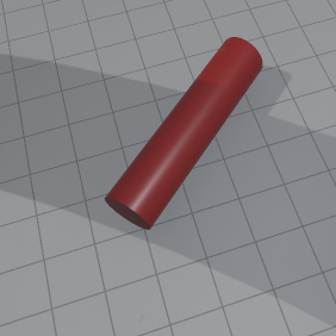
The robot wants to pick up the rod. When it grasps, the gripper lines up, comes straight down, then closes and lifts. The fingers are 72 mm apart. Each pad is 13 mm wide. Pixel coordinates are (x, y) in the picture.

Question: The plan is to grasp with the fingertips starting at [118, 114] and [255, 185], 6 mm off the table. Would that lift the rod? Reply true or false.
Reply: true
